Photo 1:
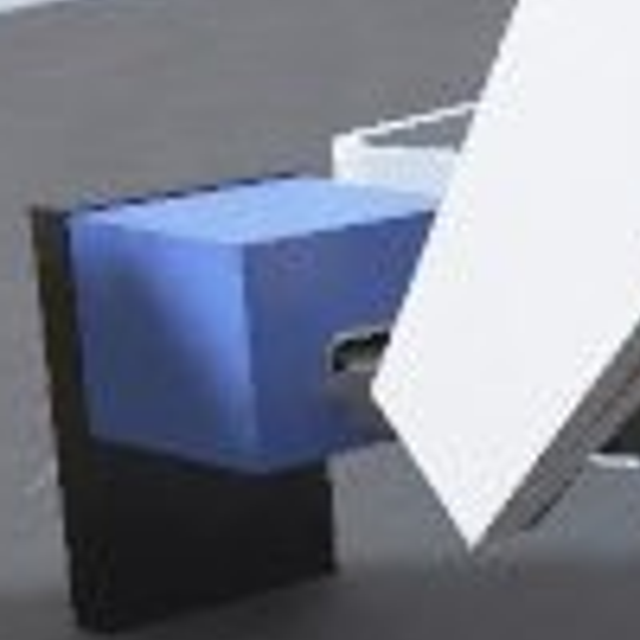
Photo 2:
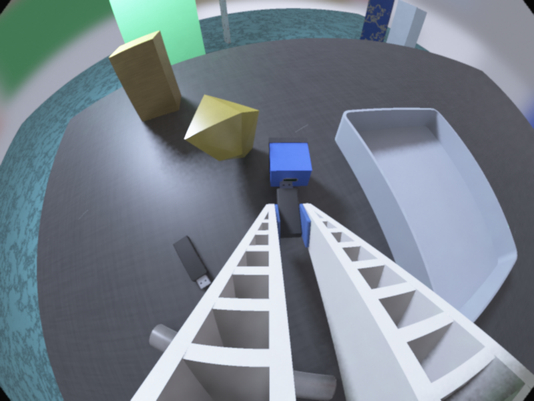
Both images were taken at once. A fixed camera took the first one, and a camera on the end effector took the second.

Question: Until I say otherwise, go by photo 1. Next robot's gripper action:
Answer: Swing the held connector's tail end 5° toward the bottom of the picture, pivoting on its tip. Shift the held connector 2.8 mm toward the top of the picture and 2.0 mm further from the camera. Then slide it straight in.
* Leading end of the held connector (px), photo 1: [350, 382]
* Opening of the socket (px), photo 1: [372, 352]
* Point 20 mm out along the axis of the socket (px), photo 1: [540, 384]
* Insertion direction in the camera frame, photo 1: [-0.75, -0.23, 0.62]
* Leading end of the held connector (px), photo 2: [285, 182]
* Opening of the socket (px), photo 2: [290, 179]
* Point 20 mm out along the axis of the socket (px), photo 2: [292, 208]
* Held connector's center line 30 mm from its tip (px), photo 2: [289, 223]
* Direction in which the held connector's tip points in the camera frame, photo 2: [-0.02, -0.85, 0.53]
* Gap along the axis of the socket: 0.3 mm
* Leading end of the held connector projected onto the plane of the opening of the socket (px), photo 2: [285, 181]
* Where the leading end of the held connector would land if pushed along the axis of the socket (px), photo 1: [348, 382]
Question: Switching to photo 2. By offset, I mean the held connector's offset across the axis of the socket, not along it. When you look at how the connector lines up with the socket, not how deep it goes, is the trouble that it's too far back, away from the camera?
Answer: Yes
